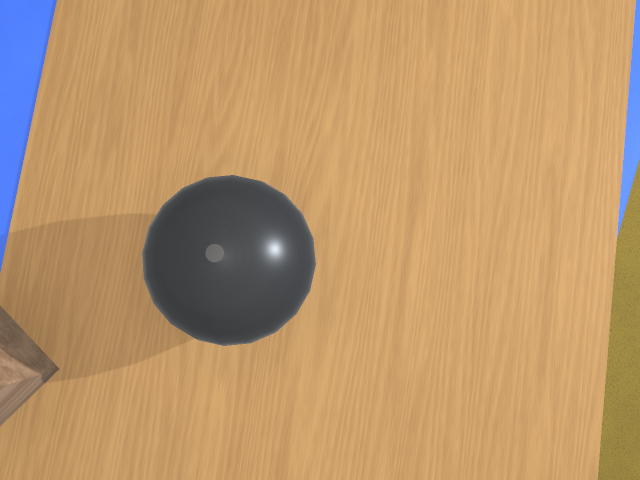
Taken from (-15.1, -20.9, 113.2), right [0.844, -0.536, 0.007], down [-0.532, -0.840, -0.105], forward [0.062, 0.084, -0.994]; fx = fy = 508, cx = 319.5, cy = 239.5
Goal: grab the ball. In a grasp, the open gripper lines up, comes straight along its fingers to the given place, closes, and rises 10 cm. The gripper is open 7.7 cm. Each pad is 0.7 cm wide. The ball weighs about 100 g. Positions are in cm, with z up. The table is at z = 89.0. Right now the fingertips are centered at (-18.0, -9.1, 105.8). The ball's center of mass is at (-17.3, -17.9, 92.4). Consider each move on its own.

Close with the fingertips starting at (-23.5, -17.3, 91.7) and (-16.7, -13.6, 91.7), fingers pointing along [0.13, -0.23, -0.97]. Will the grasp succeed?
No

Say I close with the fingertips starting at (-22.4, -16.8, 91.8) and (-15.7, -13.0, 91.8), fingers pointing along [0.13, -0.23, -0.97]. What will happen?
A finger catches its edge, and pushes it aside.

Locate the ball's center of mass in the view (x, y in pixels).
(231, 259)
